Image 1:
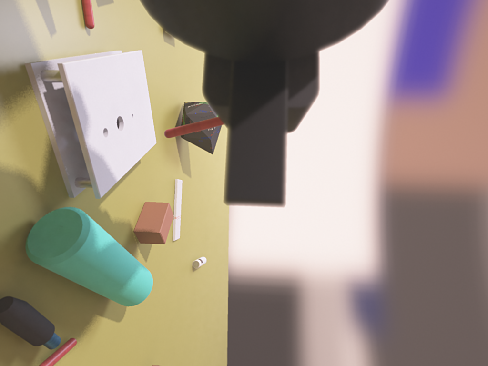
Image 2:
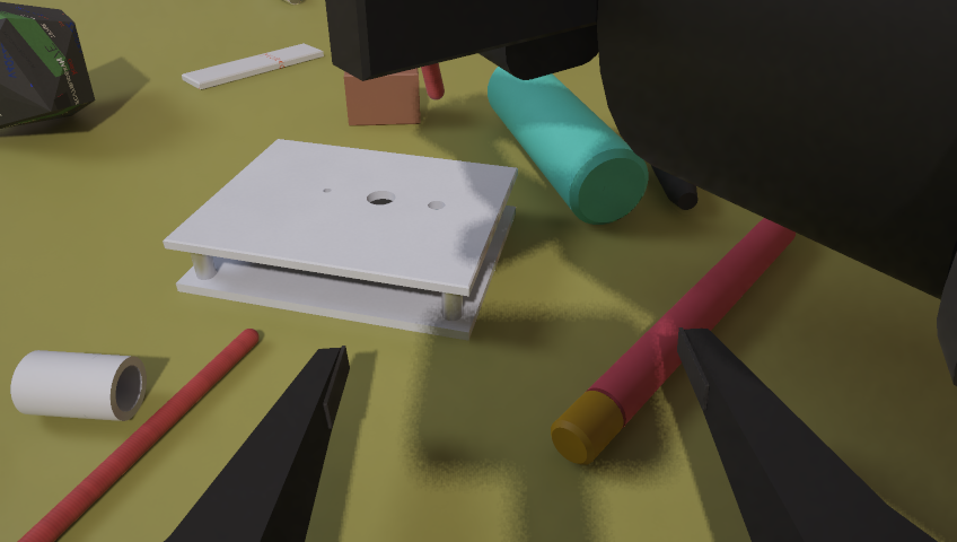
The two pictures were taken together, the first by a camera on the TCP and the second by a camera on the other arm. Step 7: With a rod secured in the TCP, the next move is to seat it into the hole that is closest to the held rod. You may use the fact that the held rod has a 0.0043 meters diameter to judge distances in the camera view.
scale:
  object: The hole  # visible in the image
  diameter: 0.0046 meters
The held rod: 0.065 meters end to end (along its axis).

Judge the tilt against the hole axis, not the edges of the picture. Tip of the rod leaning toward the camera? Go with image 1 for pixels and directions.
Yes
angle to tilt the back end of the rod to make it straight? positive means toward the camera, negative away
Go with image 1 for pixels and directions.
+3°
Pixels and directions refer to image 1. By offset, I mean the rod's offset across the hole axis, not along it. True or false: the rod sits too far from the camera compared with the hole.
False
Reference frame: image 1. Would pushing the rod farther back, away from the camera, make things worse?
No
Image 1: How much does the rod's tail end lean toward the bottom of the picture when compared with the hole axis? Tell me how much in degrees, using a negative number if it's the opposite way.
-15
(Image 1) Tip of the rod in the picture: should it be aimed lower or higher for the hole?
higher
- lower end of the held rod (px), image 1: (164, 134)
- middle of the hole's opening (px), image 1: (105, 132)
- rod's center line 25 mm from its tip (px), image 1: (214, 122)
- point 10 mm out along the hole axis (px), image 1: (125, 133)
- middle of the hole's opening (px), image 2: (436, 205)
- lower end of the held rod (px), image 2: (437, 98)
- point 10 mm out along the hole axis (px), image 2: (435, 171)
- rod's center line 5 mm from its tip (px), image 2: (433, 80)
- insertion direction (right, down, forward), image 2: [-0.02, 0.81, 0.58]
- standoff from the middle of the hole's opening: 30 mm
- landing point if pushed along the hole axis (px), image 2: (439, 205)
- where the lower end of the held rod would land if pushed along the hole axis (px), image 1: (104, 133)
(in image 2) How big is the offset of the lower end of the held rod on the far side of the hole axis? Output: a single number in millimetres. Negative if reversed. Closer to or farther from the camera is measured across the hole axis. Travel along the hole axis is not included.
0
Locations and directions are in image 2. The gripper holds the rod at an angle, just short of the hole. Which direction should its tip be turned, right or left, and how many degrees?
Left, 11 degrees
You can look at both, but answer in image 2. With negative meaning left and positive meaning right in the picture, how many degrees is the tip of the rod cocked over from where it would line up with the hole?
11°
